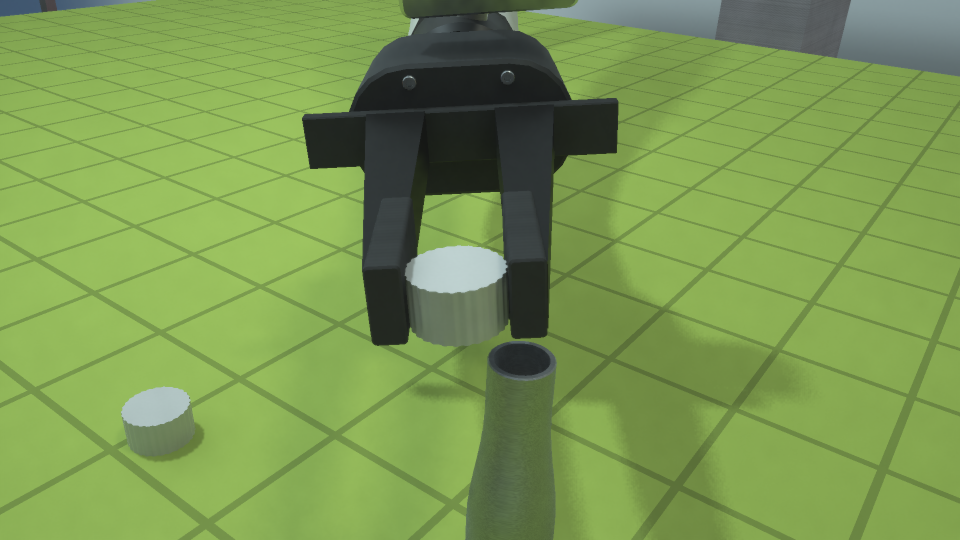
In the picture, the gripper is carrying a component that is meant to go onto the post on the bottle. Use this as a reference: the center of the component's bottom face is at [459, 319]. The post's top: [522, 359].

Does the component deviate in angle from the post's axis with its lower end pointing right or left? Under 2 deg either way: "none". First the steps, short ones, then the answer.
Lower end at [459, 319]
10 mm back along its center line: [456, 280]
If it were straight, that would be at [460, 280]
The difference has a component of 3.8 px left
At about 4.5 px/mm, that's 3.8 / 4.5 = 0.8 mm
Its back end leans asin(0.8 / 10) = 5° that way, so its lower end points right
=> right

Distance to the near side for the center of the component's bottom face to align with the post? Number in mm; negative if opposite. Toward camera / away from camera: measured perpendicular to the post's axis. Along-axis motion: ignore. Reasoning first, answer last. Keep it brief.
Lower end at [459, 319], post at [522, 359]
Gap along the axis ≈ 9.8 mm
Pushed straight on, it lands at [458, 355]
Its miss has a component of 0.7 px to the far side
Scale that way ≈ 2.41 px/mm
Offset = 0.7 / 2.41 = 0.3 mm
=> 0.3

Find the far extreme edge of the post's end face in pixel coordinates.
[521, 340]

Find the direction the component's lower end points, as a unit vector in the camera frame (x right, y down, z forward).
[0.05, 0.89, 0.46]

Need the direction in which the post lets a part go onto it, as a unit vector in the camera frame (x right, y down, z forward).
[-0.04, 0.89, 0.46]
